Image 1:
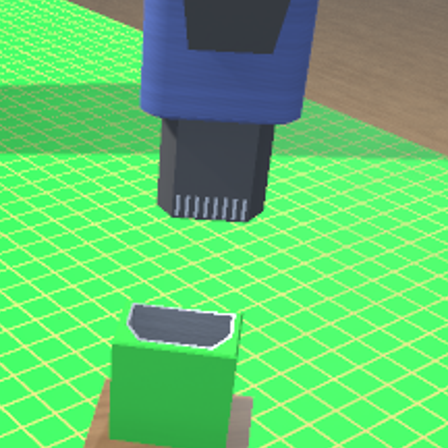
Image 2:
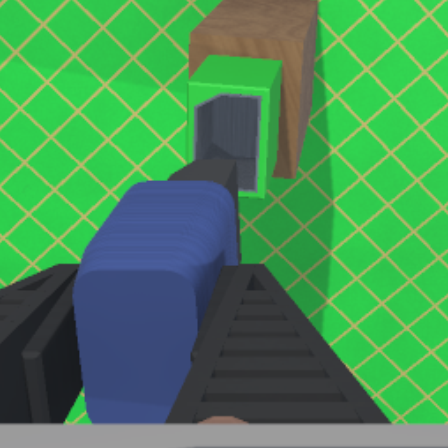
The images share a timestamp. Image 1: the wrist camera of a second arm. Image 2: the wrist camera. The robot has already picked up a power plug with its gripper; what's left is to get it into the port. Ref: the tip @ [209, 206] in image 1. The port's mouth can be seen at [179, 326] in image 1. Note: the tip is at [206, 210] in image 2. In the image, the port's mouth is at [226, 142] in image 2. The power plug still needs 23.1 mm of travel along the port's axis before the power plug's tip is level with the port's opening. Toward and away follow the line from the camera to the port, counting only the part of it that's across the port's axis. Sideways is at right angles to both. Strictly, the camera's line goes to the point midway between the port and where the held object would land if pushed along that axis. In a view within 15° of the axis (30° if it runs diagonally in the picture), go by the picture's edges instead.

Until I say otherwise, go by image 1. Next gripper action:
Twist the power plug 5° clockwise, as seen from its rear end. Shift the power plug 3.3 mm left. Then slide it straight in.
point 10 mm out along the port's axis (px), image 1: [183, 277]
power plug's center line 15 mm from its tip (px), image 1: [218, 115]
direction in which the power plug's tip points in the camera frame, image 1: [-0.02, 0.79, 0.62]
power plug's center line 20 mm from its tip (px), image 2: [178, 270]
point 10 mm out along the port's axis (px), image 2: [216, 161]
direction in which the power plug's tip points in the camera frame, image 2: [0.00, -0.30, 0.95]
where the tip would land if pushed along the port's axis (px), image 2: [229, 159]
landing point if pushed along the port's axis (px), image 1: [197, 326]

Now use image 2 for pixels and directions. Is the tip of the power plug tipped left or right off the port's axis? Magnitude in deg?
0°
